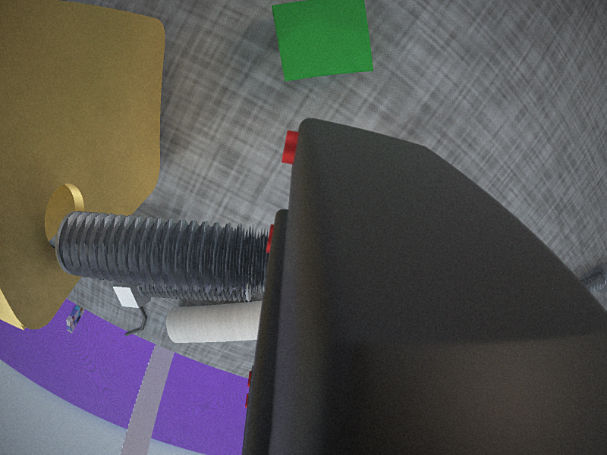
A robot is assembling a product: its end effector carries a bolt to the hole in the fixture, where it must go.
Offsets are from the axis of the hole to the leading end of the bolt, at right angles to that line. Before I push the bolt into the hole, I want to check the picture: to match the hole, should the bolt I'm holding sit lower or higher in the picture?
higher
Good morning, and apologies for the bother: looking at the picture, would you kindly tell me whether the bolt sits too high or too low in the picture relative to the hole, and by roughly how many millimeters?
Too low, by 7.1 mm
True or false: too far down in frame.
True
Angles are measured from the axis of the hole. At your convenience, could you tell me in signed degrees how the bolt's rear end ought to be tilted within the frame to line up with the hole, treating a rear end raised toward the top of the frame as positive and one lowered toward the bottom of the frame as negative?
-3°
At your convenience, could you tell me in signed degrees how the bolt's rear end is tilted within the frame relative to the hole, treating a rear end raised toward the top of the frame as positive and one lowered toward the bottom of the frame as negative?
+3°
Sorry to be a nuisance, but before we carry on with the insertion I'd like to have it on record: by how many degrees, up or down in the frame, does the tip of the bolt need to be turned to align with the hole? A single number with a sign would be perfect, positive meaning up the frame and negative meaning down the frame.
+3°
